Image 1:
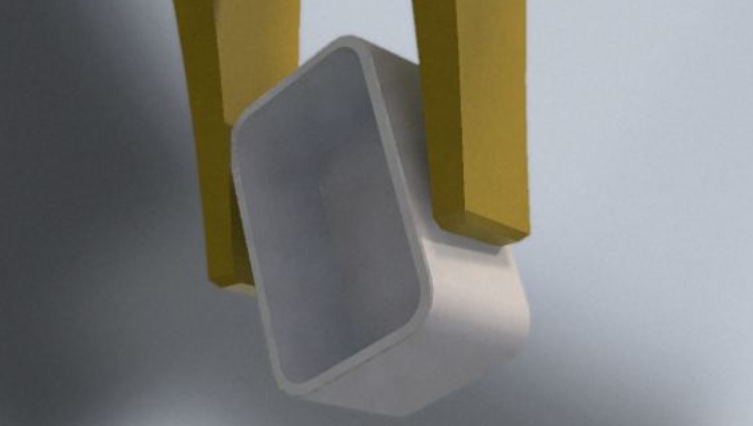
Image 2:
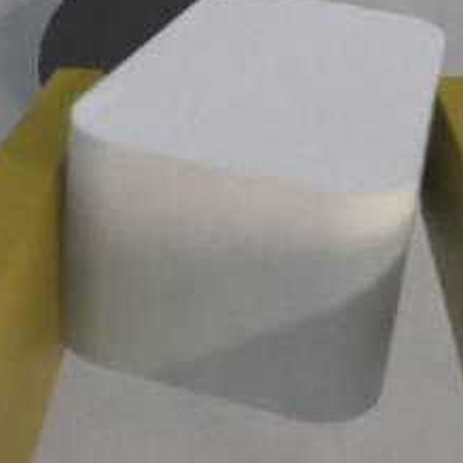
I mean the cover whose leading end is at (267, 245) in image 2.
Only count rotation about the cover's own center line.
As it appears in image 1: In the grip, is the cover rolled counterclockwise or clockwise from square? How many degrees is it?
13.9 deg counterclockwise
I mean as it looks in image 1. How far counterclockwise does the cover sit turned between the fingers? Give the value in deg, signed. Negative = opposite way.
13.9
